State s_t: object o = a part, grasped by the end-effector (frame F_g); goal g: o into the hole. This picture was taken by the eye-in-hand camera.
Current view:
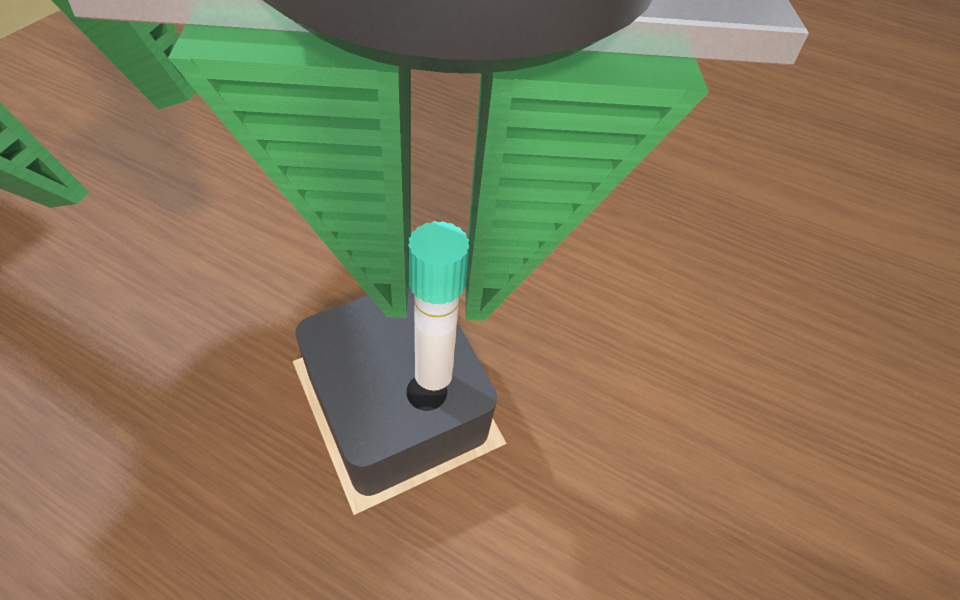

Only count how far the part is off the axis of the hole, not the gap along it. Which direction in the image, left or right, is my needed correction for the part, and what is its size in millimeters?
Left, 1.8 mm

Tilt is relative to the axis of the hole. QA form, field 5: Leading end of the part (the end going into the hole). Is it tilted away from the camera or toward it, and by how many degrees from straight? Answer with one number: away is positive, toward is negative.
-6°

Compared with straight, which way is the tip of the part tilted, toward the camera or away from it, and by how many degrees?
Toward the camera, 6°

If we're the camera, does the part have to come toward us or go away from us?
toward us

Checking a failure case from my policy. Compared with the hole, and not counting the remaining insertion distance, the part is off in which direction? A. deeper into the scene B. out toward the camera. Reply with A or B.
A
